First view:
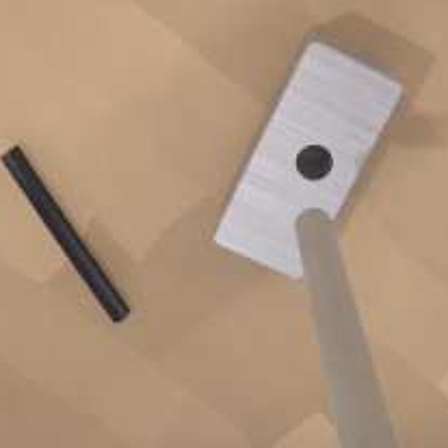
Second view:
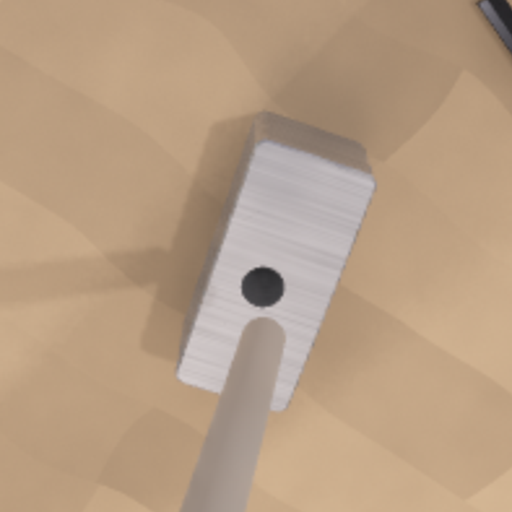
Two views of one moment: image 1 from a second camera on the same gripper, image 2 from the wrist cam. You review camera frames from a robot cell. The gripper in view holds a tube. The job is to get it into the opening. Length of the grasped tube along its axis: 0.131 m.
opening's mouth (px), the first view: (314,162)
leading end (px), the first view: (313,224)
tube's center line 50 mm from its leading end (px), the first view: (336,318)
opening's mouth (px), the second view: (262,287)
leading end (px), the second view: (263,338)
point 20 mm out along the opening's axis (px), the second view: (262,317)
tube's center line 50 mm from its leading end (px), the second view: (237,428)
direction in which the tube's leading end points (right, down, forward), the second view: [0.19, -0.38, 0.91]
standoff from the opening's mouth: 44 mm
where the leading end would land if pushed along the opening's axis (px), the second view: (263,268)
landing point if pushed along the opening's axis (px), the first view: (311,179)

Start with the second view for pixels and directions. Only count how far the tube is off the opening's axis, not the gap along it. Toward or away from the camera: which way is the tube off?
Toward the camera

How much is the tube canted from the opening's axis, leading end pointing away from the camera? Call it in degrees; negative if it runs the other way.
5

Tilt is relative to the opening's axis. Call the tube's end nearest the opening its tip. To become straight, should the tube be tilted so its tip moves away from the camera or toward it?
It should be tilted so its tip moves toward the camera.

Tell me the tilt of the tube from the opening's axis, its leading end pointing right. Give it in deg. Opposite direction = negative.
6

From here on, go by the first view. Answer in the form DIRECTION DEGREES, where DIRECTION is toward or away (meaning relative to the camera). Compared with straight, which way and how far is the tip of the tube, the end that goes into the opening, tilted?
toward 6

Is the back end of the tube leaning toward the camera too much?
No
